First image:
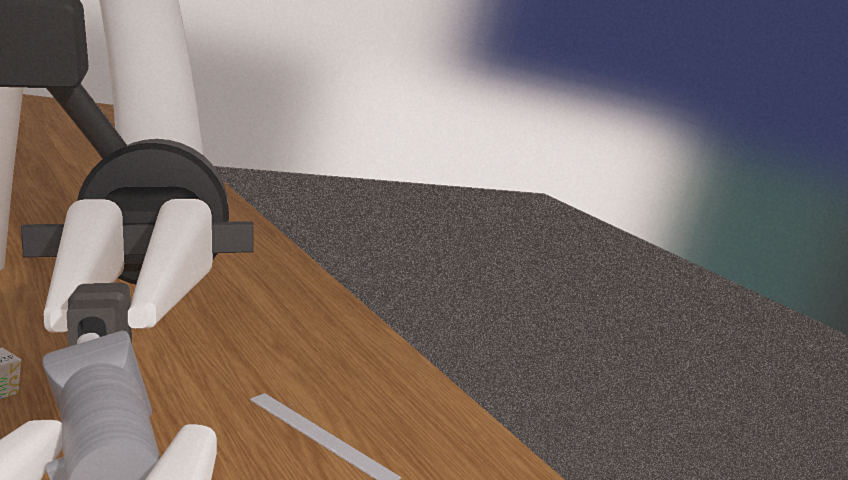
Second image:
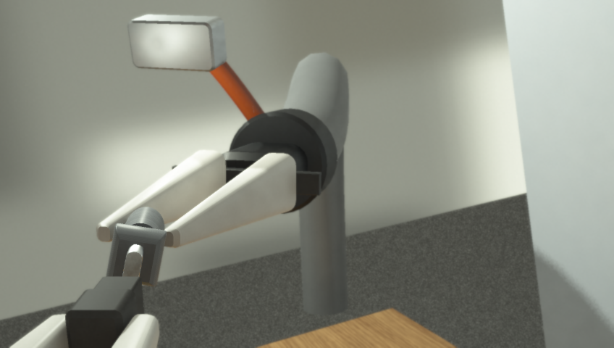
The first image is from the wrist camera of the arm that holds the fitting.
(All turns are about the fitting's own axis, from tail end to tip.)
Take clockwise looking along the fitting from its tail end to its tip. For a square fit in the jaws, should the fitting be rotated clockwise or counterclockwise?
clockwise

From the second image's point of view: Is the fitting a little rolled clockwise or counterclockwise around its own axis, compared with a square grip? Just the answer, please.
clockwise
